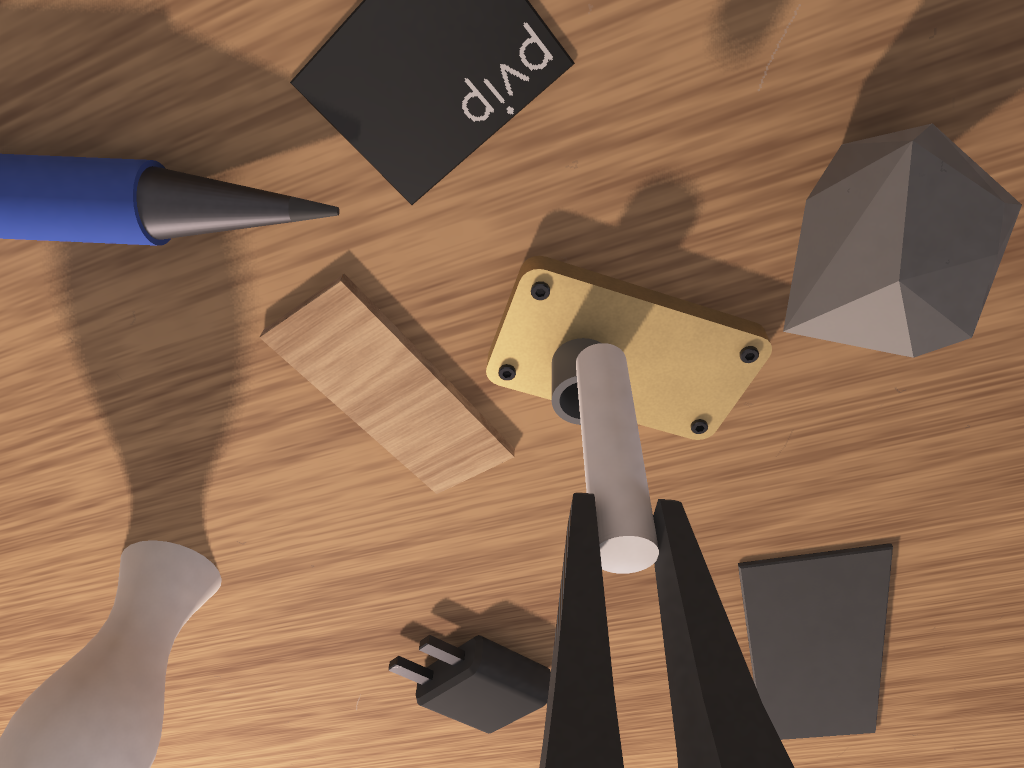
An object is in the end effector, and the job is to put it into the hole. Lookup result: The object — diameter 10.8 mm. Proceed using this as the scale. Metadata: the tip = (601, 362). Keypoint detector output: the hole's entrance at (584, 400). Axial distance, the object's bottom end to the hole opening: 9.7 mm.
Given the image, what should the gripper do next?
Swing the object's tail end 3° towards the camera, pivoting on its tip. Move the object 4 mm left and 19 mm away from the camera. Then push it straight in.
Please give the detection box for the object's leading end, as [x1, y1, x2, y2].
[575, 343, 626, 381]
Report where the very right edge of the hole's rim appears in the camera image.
(609, 399)
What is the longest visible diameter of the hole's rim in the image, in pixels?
50 px
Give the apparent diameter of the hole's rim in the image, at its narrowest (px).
37 px
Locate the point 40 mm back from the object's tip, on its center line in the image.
(620, 515)
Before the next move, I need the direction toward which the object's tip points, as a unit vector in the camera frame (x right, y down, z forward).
[0.01, -0.68, 0.74]
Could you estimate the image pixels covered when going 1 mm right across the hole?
4.1
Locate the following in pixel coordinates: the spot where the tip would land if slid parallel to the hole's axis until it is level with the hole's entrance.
(598, 336)
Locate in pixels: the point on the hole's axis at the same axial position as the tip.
(585, 427)
